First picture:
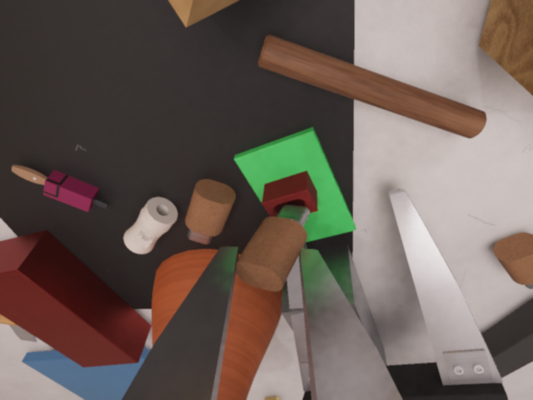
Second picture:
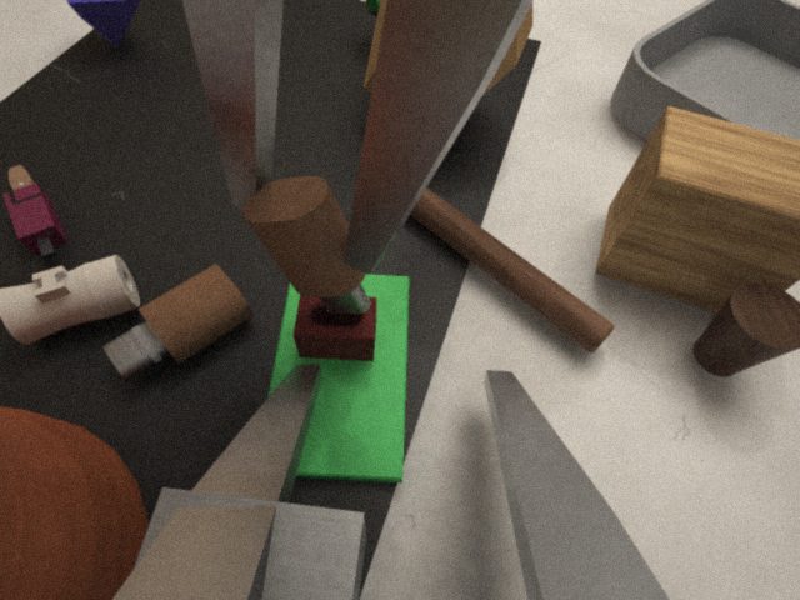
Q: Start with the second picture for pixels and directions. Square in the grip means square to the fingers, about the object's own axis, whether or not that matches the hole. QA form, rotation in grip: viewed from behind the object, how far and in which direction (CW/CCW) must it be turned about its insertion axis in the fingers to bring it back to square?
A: 16.6° CW
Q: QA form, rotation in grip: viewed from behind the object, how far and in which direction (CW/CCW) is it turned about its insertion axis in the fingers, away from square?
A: 16.6° CCW
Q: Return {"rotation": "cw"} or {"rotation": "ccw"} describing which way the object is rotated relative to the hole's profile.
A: {"rotation": "cw"}
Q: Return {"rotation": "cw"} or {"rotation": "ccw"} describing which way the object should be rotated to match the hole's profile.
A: {"rotation": "ccw"}
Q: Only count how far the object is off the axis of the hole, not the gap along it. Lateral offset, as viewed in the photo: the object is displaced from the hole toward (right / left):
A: Right
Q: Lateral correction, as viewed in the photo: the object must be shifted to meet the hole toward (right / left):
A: Left
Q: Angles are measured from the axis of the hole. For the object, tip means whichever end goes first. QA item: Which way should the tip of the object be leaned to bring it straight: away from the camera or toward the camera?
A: The tip should be leaned 10.8° away from the camera.
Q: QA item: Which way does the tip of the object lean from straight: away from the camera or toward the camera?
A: The tip leans 10.8° toward the camera.
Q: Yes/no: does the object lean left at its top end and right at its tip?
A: yes
